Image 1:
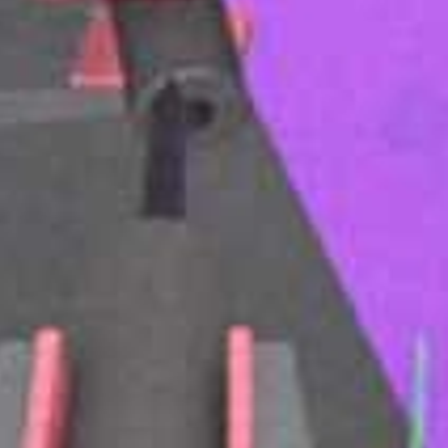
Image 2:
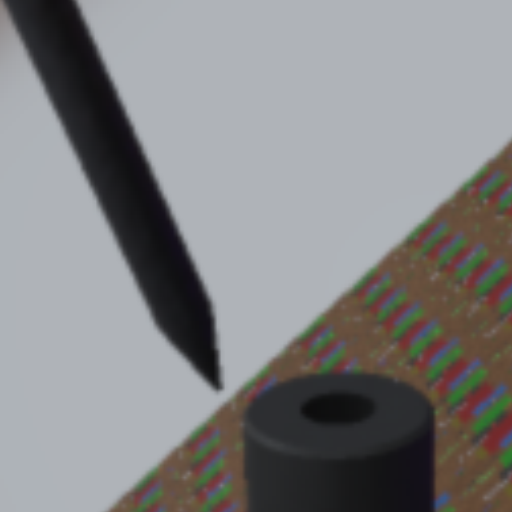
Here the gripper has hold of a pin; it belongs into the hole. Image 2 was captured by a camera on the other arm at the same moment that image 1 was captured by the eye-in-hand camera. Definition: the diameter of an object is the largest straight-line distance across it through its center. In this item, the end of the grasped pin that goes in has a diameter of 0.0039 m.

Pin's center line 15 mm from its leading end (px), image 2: x=129, y=196
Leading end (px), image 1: x=172, y=78
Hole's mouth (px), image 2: x=338, y=408
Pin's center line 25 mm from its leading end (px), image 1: x=162, y=221
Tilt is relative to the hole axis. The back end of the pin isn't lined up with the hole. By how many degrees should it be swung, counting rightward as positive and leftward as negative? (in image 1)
+8°
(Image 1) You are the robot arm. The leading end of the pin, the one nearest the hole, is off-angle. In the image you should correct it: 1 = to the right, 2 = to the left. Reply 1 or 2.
2
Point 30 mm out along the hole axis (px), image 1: x=243, y=348
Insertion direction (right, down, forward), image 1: [-0.17, -0.73, 0.66]
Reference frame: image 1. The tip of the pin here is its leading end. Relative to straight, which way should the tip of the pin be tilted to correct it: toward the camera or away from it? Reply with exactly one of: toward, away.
toward
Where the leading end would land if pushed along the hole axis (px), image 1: x=169, y=67
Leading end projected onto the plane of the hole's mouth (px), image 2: x=220, y=410
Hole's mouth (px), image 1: x=191, y=115
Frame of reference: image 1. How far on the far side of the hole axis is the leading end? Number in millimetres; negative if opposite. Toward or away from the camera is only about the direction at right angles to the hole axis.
-8.0
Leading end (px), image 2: x=218, y=389
